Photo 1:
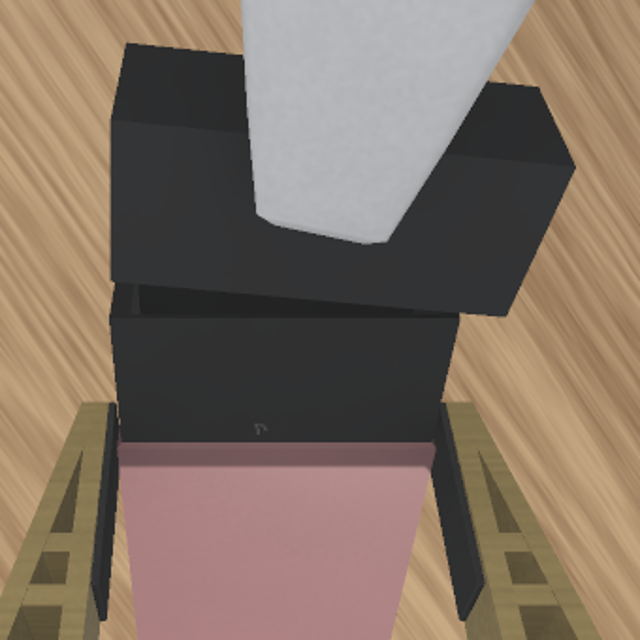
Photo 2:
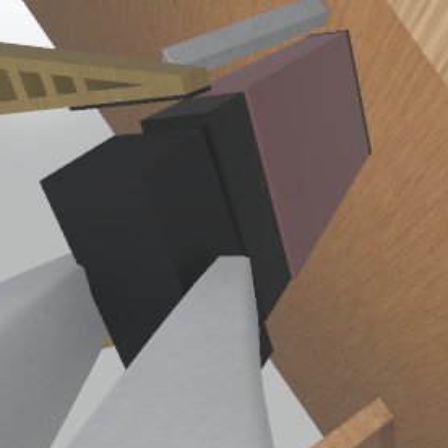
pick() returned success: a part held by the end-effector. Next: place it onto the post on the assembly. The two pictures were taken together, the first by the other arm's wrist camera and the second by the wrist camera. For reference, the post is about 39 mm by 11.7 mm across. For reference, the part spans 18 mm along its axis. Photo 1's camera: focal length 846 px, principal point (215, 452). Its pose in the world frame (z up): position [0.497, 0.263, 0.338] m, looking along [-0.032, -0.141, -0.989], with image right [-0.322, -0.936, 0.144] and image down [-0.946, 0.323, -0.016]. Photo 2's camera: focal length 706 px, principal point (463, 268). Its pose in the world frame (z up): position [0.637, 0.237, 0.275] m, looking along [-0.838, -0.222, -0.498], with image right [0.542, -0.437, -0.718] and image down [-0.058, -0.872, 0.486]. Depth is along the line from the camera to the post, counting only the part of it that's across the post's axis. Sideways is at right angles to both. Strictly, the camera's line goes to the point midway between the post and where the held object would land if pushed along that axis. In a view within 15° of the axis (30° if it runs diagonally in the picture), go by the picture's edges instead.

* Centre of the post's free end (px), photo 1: (281, 289)
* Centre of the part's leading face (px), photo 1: (307, 257)
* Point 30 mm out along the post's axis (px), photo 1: (299, 7)
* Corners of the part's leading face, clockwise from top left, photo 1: (123, 200), (479, 235), (505, 319), (110, 283)
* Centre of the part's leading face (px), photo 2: (200, 250)
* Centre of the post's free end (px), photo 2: (206, 226)
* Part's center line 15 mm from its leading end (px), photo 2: (155, 297)
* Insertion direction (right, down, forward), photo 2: [0.04, -0.41, 0.91]
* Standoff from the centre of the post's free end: 4.3 mm
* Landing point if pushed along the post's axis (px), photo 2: (209, 240)
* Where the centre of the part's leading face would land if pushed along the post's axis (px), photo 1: (304, 290)

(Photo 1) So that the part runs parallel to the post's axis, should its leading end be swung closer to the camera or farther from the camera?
Closer

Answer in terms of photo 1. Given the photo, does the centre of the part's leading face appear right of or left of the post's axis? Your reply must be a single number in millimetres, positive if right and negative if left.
2.6

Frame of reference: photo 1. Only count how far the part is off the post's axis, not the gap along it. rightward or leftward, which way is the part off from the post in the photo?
rightward

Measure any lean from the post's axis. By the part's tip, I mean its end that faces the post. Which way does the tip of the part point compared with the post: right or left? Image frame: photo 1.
Left

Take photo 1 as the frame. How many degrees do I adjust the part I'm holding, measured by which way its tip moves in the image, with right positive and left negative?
6°

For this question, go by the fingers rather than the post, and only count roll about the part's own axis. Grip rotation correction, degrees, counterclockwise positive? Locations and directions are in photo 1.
-10°

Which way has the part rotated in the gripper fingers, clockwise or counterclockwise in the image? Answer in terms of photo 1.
Counterclockwise

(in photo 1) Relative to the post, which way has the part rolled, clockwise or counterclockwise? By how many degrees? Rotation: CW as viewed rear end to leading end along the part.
Clockwise, 1 degree

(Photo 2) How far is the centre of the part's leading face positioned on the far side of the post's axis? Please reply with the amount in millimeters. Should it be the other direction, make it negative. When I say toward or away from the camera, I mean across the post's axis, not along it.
1.7

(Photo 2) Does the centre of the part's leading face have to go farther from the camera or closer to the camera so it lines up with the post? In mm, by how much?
Closer, 1.7 mm
